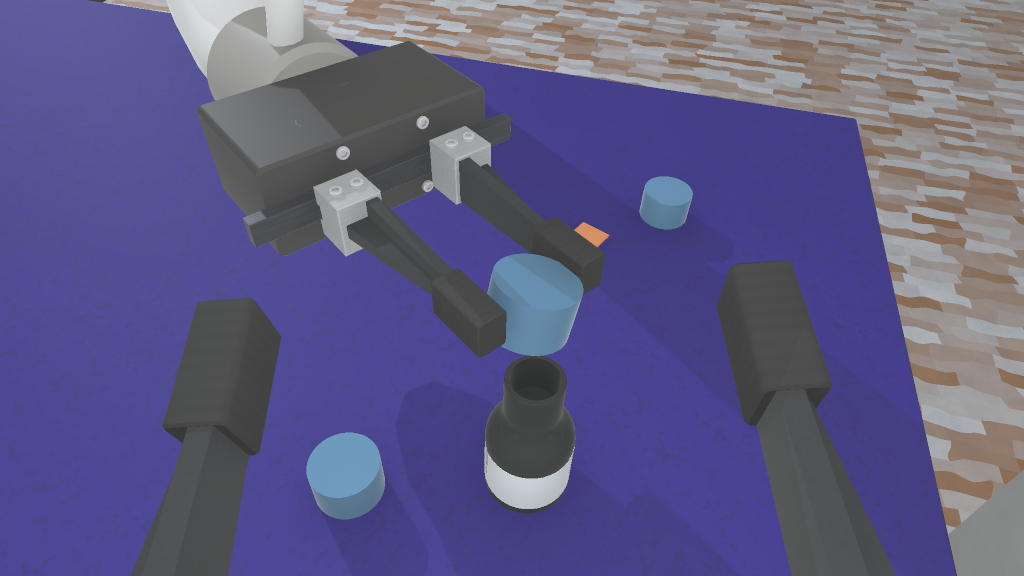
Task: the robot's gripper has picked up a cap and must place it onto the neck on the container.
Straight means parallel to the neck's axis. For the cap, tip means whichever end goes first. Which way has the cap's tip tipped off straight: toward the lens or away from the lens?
Toward the lens, by 10.4°.

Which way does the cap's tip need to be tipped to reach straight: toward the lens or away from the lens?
Away from the lens, by 10.4°.

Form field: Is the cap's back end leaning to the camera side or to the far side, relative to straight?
The back end leans 10.4° to the far side.

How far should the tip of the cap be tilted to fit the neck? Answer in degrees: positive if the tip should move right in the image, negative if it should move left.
+9.1°

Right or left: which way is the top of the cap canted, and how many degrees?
Right, 9.1 degrees

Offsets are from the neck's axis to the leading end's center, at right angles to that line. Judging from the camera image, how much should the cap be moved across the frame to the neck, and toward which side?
5.0 mm toward the right

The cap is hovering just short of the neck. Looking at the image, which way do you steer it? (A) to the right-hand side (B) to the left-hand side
A

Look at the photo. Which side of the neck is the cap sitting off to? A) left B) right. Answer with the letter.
A
